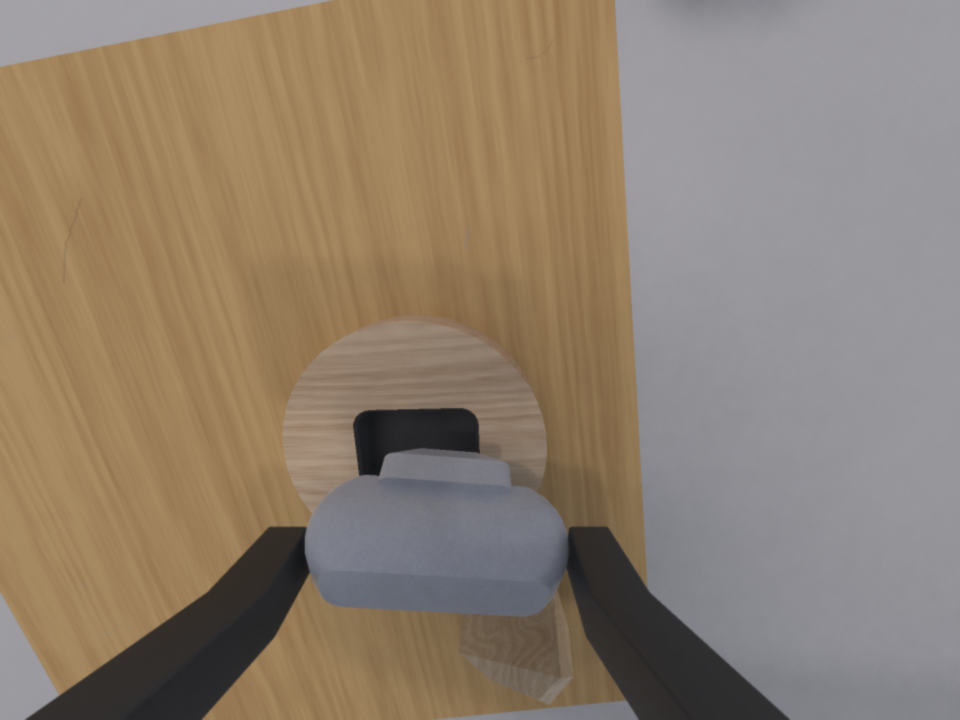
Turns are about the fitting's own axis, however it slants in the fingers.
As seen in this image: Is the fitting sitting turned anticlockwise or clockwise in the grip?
clockwise
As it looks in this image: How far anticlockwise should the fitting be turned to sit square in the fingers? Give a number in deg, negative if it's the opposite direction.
6.4
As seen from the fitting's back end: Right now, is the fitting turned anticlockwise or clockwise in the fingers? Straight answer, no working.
clockwise
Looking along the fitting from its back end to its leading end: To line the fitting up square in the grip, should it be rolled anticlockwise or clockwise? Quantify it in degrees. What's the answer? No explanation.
anticlockwise, 6.4°
